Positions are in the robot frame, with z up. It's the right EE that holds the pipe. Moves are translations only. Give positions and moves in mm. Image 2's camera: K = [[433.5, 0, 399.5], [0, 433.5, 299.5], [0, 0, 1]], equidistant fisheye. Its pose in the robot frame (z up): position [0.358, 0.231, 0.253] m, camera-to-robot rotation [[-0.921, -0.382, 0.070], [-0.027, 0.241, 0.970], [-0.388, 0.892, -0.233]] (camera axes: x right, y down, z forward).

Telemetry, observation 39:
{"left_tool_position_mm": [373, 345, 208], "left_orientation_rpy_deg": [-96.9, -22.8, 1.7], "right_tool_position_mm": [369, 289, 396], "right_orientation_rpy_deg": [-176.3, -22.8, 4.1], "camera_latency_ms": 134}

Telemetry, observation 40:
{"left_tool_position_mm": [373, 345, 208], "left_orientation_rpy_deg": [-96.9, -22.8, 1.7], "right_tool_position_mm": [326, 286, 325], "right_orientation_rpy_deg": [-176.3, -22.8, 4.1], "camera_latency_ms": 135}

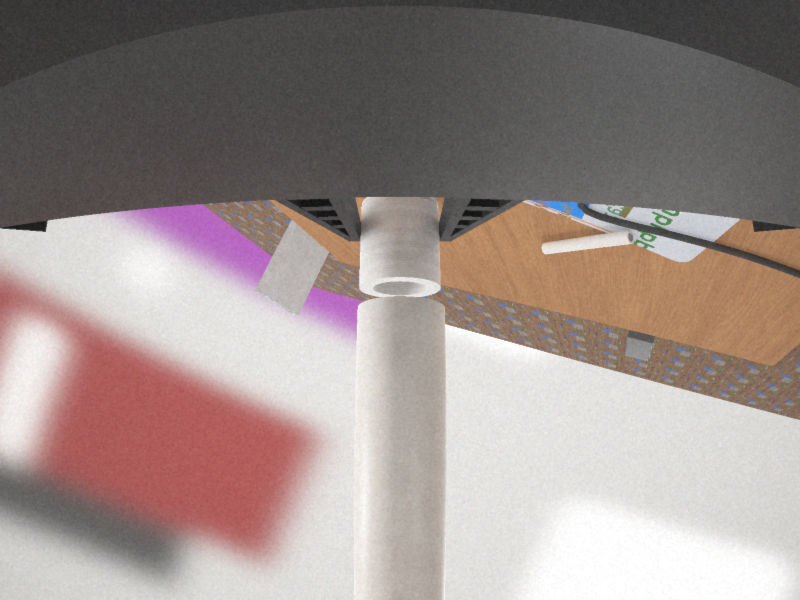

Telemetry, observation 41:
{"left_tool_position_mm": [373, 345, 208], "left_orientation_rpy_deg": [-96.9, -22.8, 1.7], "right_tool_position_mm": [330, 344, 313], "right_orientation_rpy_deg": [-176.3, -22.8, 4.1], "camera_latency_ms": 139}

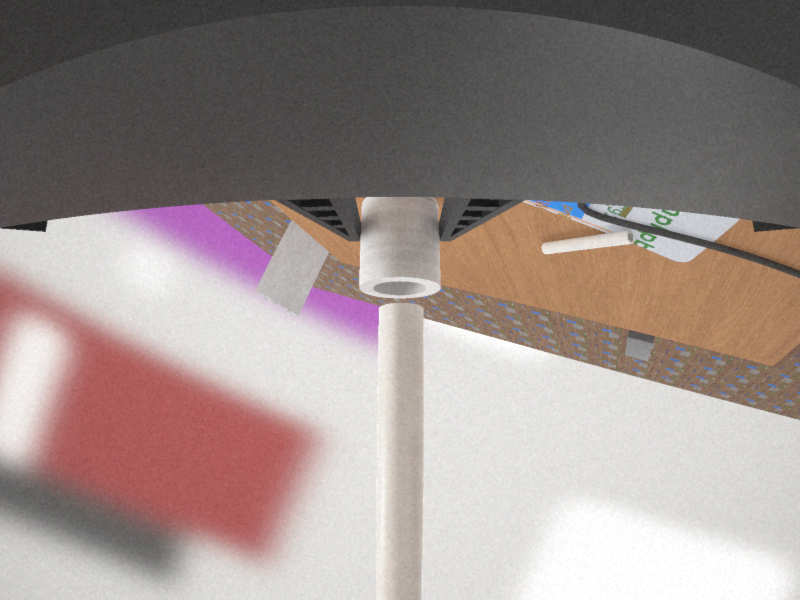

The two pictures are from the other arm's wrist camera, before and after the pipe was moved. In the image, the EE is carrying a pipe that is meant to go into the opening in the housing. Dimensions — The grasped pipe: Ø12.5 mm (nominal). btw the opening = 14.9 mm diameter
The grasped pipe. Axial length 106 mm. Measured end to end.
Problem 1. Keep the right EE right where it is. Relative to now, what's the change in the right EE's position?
[0, 0, 0]
